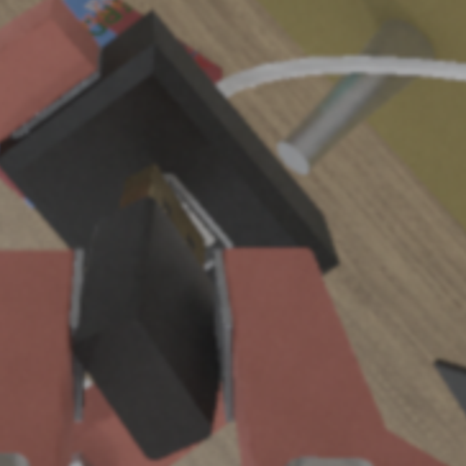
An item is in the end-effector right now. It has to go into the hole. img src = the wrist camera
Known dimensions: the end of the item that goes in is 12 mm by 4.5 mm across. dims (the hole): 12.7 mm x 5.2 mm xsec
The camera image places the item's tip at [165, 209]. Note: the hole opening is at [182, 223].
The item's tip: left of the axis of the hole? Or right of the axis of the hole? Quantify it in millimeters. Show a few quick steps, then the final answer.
Tip at [165, 209], hole at [182, 223]
Gap along the axis ≈ 5.6 mm
Pushed straight in, it lands at [164, 188]
Its miss has a component of 15.6 px left
Scale that way ≈ 7.8 px/mm
Offset = 15.6 / 7.8 = 2.0 mm
Answer: left, 2.0 mm

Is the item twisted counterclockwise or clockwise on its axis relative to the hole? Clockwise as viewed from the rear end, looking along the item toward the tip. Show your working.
Across its tip, its midline runs from [150, 217] to [181, 201]
Matched to the hole, that would run from [151, 218] to [180, 199]
So it's rolled about 6° clockwise
Answer: clockwise

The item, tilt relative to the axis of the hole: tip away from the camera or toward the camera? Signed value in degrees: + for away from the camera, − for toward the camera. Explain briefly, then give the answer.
Tip at [165, 209]
30 mm back along its center line: [146, 355]
If it were straight, that would be at [175, 350]
The difference has a component of 4.9 px away from the camera
At about 8.94 px/mm, that's 4.9 / 8.94 = 0.5 mm
Its rear end leans asin(0.5 / 30) = 1° that way, so its tip points toward the camera
Answer: -1

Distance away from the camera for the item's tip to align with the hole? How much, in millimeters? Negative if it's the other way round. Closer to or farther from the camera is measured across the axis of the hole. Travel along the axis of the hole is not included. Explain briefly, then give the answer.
Tip at [165, 209], hole at [182, 223]
Gap along the axis ≈ 5.6 mm
Pushed straight in, it lands at [164, 188]
Its miss has a component of 35.5 px toward the camera
Scale that way ≈ 7.15 px/mm
Offset = 35.5 / 7.15 = 5.0 mm
Answer: 5.0

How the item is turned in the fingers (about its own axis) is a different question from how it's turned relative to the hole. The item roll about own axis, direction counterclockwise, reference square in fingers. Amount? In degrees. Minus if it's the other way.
31

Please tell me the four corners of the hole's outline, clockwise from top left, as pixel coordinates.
[136, 198], [168, 175], [229, 248], [197, 270]

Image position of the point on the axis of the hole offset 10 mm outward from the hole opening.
[186, 263]
